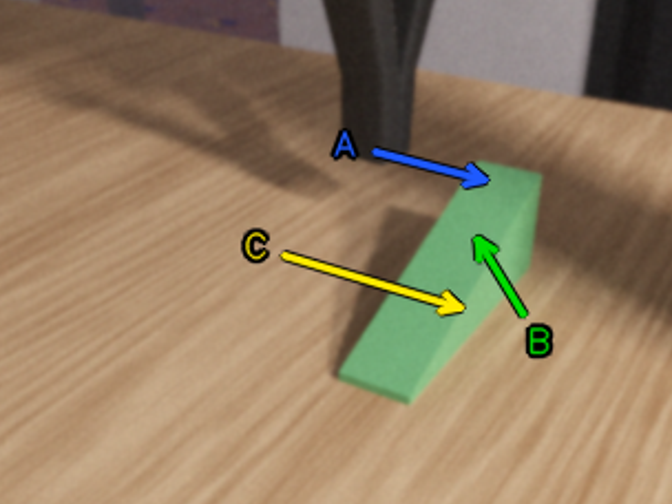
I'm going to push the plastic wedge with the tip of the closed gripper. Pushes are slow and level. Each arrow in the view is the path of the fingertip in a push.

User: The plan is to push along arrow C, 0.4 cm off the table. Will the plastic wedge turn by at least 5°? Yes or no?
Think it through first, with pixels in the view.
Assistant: The push goes from (284, 255) to (460, 307).
In the view, it goes mostly right.
The center of mass is at (463, 268). Projected to the push's height, it's at (461, 289).
The push's line passes below the center of mass.
Pushing right, below the center of mass, turns it counterclockwise.
Answer: Yes
